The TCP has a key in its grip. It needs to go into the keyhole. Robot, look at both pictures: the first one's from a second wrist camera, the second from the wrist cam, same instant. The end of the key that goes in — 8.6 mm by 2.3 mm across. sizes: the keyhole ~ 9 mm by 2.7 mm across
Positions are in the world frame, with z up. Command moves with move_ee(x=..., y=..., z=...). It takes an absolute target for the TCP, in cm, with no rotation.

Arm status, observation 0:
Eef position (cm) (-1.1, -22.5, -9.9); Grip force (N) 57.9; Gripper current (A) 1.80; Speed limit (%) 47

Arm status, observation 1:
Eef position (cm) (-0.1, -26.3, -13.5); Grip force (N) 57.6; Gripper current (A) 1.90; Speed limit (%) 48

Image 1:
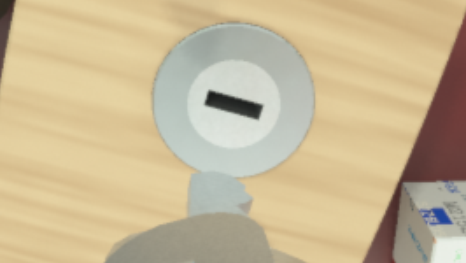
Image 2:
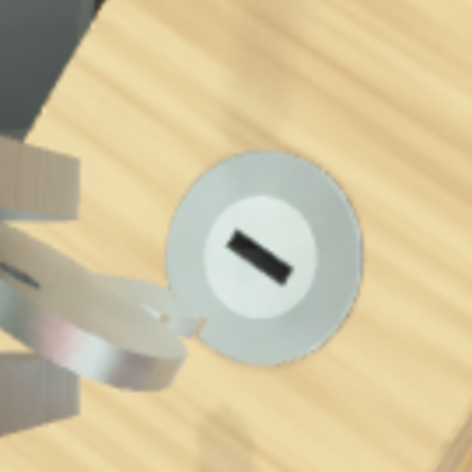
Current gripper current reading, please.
1.90 A
